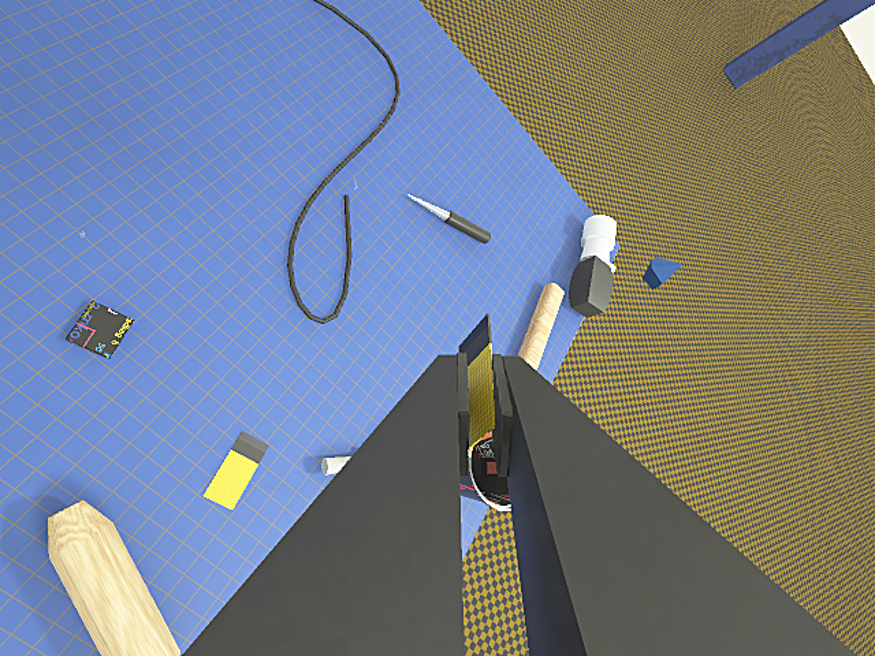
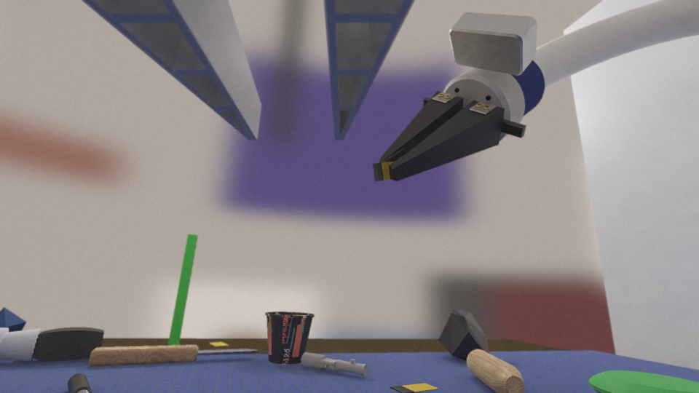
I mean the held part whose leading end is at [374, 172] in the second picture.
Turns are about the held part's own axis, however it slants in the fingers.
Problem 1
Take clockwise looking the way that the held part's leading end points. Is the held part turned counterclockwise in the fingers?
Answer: No
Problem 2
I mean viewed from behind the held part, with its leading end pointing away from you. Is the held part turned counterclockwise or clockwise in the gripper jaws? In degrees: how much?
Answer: Clockwise, 28 degrees
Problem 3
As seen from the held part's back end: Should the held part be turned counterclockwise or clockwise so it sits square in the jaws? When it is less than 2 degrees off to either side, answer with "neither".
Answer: Counterclockwise
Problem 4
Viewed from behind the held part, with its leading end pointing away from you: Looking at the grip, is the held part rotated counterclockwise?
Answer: No
